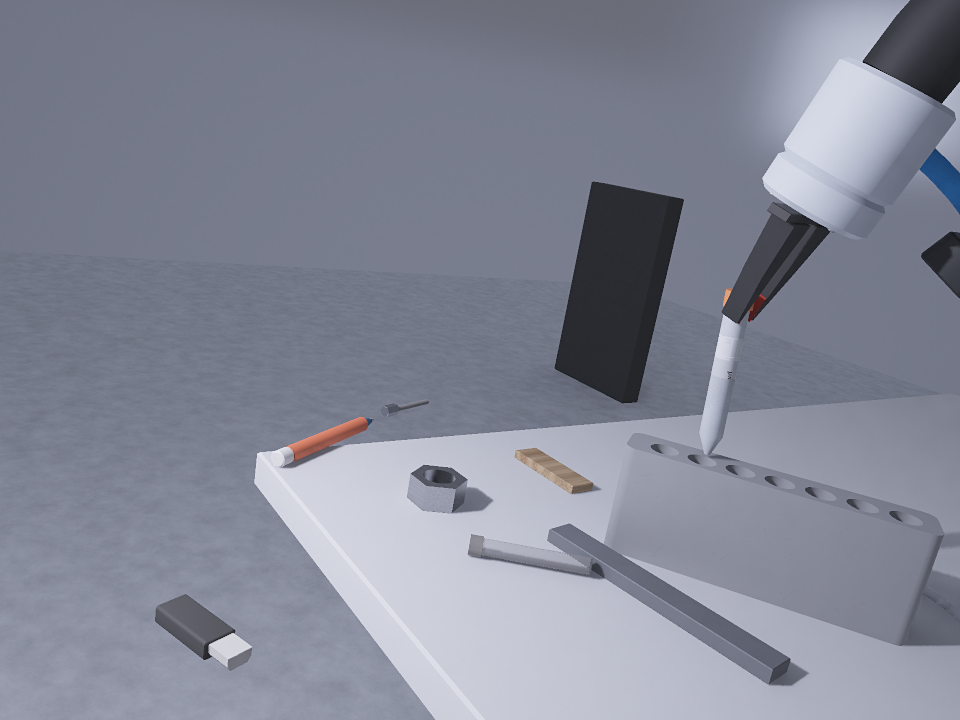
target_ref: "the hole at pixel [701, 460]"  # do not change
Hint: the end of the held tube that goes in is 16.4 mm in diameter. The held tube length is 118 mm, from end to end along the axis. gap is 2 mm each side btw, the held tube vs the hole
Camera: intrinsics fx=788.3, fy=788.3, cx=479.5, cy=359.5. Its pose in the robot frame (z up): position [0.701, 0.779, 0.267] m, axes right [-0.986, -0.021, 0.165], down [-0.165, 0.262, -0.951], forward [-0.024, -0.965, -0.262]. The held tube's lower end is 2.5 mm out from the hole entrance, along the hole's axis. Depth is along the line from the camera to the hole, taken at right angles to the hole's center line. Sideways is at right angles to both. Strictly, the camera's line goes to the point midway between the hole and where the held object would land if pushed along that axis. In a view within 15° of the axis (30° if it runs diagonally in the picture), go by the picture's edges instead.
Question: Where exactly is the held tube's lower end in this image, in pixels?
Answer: (707, 453)

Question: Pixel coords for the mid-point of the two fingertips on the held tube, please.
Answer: (736, 317)

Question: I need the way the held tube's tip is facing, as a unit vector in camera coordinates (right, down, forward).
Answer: [-0.12, 0.96, 0.25]

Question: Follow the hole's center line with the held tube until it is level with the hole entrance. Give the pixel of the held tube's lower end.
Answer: (706, 457)

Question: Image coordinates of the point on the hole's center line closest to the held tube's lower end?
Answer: (702, 456)

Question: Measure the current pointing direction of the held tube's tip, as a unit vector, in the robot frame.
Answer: [-0.04, 0.01, -1.00]

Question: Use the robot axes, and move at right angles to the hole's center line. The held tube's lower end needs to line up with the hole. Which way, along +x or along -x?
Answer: +x

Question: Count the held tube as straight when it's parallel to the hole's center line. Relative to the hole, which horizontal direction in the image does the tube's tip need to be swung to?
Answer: Left

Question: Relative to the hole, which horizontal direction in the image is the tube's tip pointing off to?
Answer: Right

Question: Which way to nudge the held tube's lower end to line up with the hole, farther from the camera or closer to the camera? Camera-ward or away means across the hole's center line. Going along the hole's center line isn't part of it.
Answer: Closer

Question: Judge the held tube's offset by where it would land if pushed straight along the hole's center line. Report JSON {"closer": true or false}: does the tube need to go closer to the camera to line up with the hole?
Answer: {"closer": true}

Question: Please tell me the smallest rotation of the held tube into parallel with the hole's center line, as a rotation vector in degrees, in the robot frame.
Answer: [-1, -3, 0]

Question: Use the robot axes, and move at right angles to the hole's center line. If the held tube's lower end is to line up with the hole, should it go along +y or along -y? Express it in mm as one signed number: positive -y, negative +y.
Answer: -7.8
